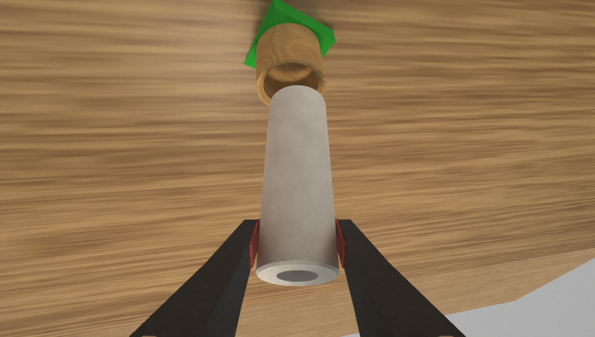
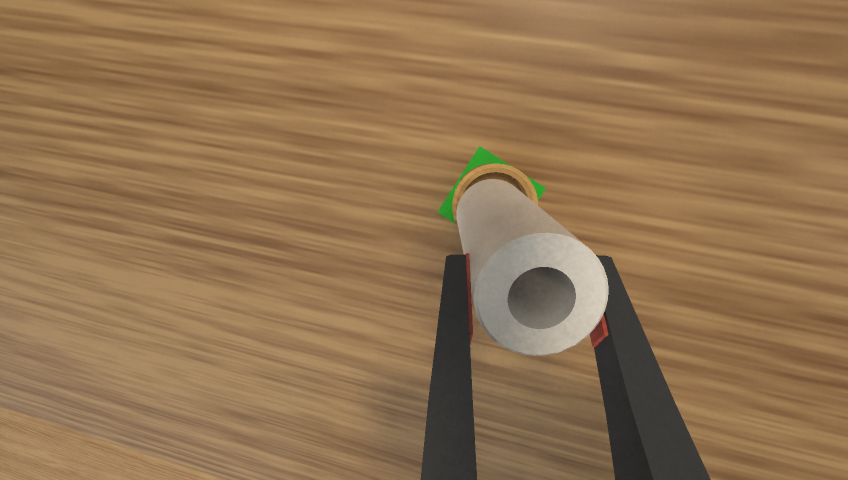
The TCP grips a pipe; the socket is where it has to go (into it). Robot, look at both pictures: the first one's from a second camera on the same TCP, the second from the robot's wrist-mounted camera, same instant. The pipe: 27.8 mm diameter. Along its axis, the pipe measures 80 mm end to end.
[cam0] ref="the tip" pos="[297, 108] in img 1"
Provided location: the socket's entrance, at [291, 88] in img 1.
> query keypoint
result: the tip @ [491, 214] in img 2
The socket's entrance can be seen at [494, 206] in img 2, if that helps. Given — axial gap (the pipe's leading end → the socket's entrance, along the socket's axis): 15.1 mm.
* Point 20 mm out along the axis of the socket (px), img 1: [293, 117]
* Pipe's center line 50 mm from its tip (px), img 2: [514, 253]
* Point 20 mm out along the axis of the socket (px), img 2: [498, 212]
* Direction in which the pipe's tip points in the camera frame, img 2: [0.03, -0.28, 0.96]
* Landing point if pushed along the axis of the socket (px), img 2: [489, 209]
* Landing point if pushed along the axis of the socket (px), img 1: [295, 86]
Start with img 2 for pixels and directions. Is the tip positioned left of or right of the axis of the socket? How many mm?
Left, 2 mm
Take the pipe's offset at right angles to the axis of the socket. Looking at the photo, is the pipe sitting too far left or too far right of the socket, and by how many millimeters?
Too far left, 2 mm
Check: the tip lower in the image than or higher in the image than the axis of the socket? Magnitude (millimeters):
Lower, 1 mm
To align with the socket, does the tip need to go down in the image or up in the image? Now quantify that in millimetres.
Up, 1 mm
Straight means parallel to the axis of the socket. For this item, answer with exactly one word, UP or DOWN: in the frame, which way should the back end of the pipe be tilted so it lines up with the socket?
UP
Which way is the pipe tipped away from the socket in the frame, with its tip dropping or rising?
rising
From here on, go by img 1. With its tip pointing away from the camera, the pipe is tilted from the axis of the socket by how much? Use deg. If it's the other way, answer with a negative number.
6
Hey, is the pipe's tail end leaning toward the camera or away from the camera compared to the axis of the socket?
Toward
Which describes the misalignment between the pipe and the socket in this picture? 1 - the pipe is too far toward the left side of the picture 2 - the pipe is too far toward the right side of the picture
2
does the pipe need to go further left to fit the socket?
yes
